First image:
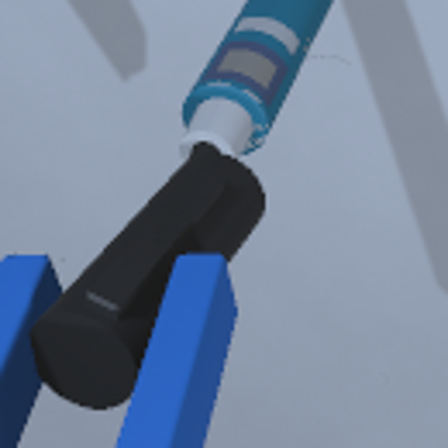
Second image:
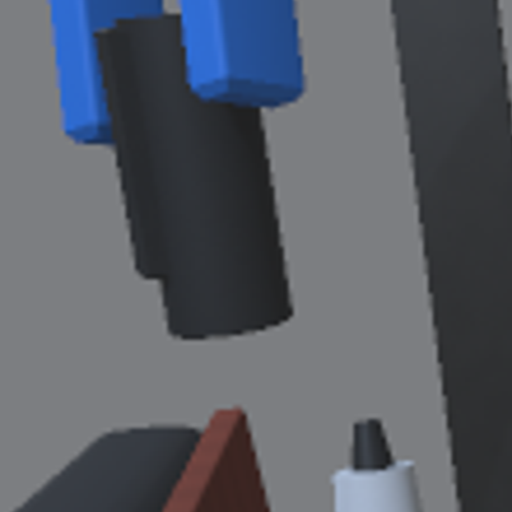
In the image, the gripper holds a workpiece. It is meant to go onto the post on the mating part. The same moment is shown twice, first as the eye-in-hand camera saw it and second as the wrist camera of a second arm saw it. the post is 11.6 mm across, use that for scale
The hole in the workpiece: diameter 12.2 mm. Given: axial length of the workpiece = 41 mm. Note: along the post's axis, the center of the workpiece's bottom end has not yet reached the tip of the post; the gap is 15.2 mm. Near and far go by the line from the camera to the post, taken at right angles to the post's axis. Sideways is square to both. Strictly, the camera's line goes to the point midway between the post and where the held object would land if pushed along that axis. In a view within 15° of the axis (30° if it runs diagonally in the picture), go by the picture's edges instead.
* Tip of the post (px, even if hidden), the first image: [194, 176]
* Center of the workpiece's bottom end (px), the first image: [221, 192]
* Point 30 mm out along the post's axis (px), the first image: [126, 298]
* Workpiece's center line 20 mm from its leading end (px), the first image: [160, 266]
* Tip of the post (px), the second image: [366, 421]
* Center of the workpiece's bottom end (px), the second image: [231, 324]
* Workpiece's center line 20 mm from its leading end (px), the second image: [207, 174]
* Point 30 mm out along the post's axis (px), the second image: [336, 199]
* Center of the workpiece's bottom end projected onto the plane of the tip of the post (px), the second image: [248, 438]
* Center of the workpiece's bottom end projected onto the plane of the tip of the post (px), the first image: [250, 135]
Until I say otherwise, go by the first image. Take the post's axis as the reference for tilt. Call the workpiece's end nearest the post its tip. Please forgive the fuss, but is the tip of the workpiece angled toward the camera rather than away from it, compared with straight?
No
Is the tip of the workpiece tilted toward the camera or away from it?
away
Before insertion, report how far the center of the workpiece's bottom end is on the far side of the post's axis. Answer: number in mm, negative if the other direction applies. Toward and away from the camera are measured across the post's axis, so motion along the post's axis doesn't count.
-14
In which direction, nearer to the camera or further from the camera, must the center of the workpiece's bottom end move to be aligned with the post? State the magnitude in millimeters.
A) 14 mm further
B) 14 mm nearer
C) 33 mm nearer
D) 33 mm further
A
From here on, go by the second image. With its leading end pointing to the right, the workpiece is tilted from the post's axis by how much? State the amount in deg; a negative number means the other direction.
1.0
